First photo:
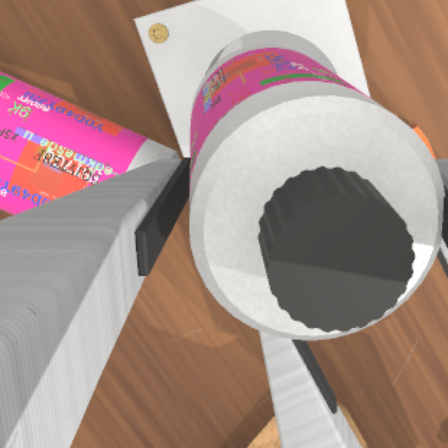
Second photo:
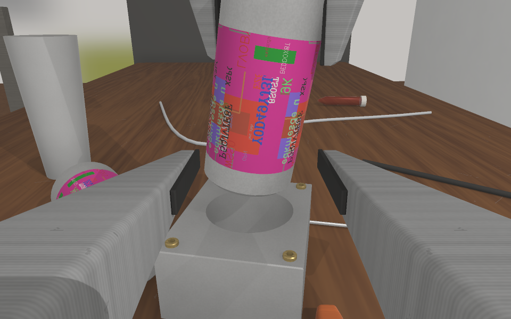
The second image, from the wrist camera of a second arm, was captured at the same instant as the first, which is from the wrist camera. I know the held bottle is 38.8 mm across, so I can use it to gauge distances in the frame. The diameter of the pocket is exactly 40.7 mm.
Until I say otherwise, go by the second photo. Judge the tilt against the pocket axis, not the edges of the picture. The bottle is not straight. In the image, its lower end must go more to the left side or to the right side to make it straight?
right

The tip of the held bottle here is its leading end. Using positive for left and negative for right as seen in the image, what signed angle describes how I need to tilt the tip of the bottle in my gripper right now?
-9°

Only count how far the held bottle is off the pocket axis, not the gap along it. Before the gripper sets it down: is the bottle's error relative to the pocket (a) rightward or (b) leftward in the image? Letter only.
b

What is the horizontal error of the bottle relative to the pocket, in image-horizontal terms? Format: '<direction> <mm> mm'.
left 0.9 mm

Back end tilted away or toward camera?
toward

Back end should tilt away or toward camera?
away

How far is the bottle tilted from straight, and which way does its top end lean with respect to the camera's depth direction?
4 degrees, top end toward the camera
